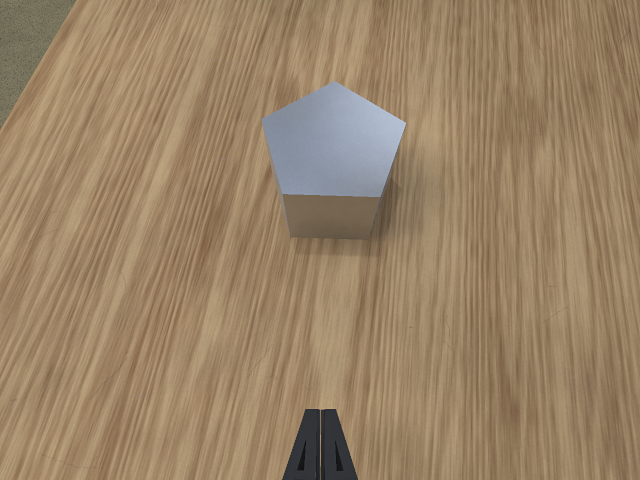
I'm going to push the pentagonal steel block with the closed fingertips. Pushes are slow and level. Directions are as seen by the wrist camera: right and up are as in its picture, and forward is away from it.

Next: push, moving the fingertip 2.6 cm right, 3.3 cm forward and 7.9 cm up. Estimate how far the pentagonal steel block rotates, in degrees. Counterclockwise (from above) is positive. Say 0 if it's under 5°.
24
